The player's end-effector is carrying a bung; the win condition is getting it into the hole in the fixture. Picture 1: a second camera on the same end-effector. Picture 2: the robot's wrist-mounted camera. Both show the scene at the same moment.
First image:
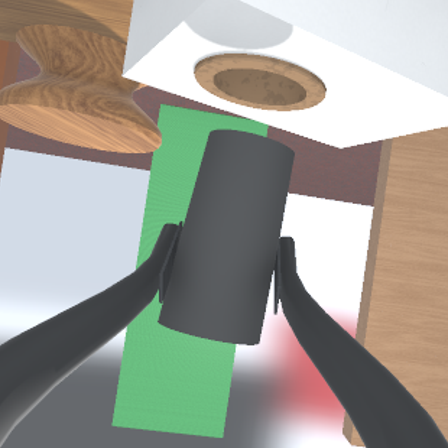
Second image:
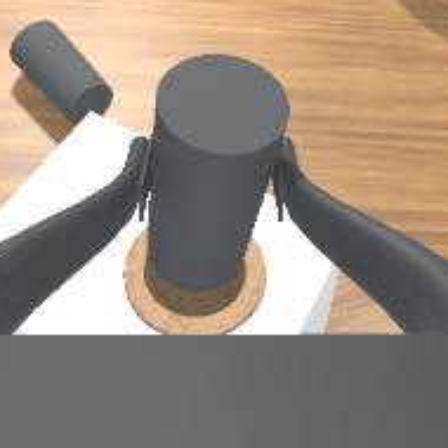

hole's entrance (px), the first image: (259, 88)
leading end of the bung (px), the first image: (252, 145)
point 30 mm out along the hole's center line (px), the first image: (242, 207)
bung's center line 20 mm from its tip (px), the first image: (233, 225)
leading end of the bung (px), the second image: (195, 247)
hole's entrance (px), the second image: (195, 269)
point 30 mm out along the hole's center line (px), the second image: (199, 187)
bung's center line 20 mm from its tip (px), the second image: (206, 189)
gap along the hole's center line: 1.54 cm
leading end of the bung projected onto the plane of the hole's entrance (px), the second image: (193, 286)
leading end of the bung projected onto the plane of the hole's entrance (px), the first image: (261, 82)

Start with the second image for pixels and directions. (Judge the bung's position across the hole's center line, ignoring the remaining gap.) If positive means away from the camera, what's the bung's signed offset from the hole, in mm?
-4.5 mm

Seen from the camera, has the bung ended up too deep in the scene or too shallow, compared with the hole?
Too shallow

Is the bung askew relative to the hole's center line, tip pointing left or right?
left

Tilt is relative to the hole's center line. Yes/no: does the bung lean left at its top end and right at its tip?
no

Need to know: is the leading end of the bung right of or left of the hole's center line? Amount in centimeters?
0.01 cm left

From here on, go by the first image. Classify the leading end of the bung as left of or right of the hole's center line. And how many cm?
0.01 cm right
